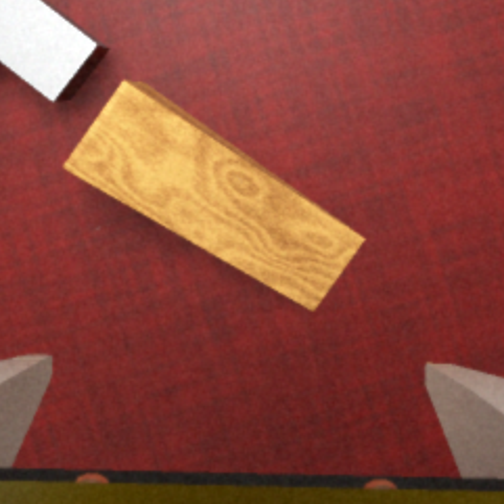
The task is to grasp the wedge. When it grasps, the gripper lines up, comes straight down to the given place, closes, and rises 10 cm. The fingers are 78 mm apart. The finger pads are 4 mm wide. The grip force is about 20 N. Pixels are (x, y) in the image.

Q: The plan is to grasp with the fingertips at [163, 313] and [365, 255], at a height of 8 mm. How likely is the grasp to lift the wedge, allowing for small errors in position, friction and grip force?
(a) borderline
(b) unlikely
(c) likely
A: b
